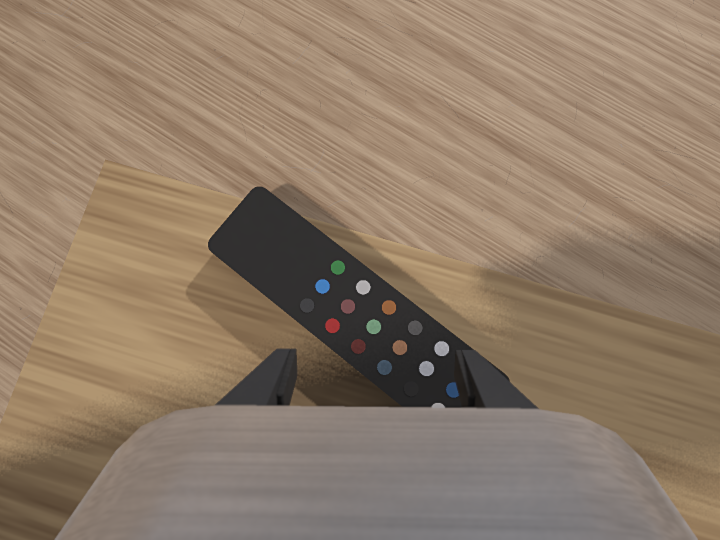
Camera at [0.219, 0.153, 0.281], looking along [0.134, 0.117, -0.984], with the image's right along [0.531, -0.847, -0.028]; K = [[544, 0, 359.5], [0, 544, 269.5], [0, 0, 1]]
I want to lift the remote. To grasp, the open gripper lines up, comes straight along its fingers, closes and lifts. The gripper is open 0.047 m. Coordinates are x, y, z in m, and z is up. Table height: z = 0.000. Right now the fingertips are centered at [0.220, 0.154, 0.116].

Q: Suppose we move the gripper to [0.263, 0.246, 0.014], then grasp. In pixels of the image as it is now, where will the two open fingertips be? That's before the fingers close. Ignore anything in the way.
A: [222, 196] and [313, 196]

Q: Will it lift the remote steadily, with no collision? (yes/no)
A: no
